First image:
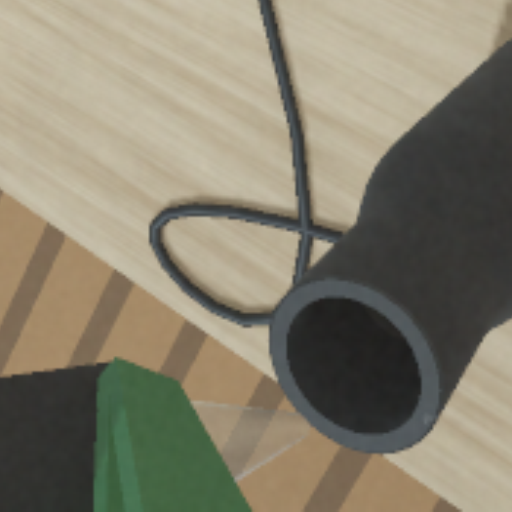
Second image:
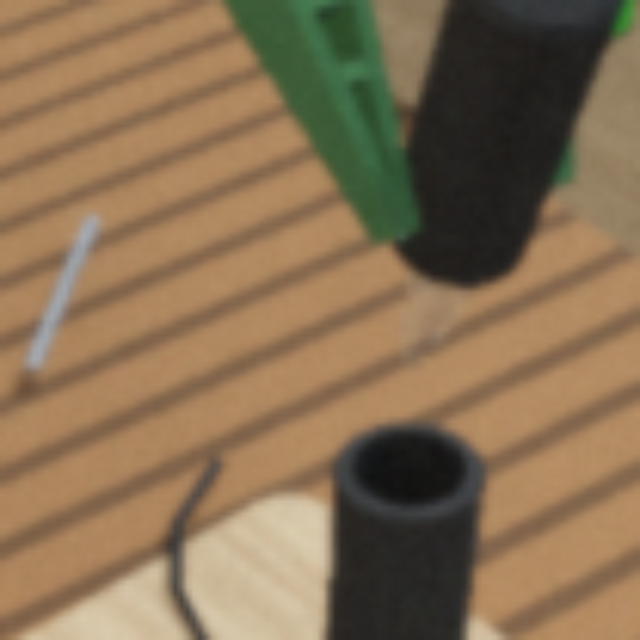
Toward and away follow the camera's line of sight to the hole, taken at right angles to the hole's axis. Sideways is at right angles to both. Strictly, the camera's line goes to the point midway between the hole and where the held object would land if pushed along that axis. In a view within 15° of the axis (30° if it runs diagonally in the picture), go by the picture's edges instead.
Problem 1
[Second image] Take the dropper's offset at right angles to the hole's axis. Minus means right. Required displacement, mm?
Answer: -0.8 mm
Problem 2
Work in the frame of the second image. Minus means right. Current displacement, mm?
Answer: 0.8 mm
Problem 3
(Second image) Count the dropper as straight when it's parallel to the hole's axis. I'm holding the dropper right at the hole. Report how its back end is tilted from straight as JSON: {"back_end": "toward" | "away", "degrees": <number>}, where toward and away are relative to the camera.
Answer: {"back_end": "toward", "degrees": 18}
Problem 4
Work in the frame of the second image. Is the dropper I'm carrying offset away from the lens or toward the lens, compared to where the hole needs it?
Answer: It's offset toward the lens.
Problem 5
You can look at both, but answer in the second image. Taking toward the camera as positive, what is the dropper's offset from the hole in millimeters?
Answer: 1.0 mm
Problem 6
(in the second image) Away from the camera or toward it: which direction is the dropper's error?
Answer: Toward the camera.
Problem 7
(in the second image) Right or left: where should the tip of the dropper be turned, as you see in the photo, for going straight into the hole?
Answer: right
